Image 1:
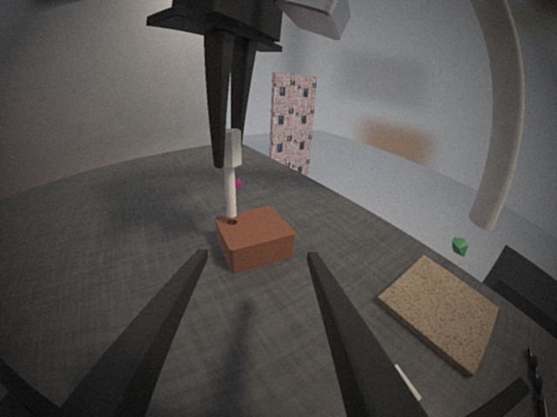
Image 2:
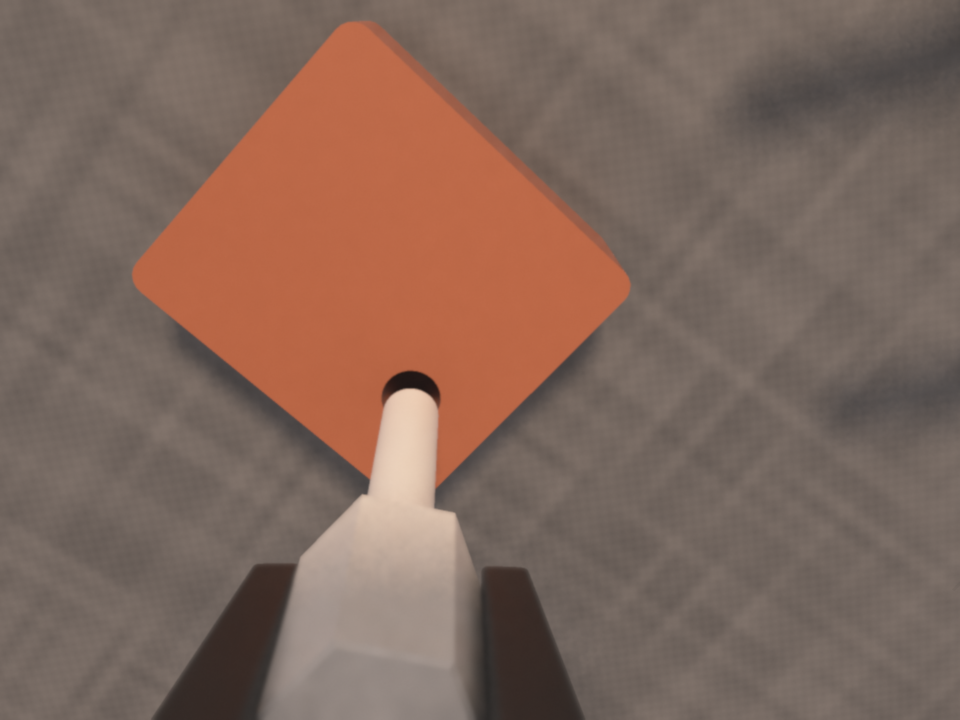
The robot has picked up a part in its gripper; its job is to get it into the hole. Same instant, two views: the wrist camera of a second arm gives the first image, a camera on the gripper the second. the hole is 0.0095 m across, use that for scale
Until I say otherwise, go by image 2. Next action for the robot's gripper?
It's lined up and straight, so push it straight in.
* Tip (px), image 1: (231, 215)
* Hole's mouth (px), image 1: (232, 222)
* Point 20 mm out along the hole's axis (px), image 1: (230, 202)
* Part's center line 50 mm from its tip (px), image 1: (228, 161)
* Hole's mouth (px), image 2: (411, 398)
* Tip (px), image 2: (410, 414)
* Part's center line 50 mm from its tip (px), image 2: (391, 585)
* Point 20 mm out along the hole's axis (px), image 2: (405, 447)
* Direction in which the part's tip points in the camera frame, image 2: [-0.02, -0.32, 0.95]
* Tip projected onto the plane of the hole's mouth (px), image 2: (412, 396)
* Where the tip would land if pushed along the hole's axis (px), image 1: (232, 222)
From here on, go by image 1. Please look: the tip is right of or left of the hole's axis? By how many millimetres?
Right, 0.1 mm
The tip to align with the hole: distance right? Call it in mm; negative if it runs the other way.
-0.1
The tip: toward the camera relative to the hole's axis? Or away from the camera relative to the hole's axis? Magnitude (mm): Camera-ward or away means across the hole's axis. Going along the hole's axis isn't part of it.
Toward, 0.4 mm
